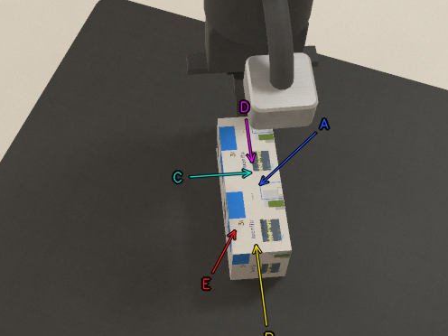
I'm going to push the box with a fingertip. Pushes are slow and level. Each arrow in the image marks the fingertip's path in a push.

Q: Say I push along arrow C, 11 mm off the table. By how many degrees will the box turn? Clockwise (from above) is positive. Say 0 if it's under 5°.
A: 29
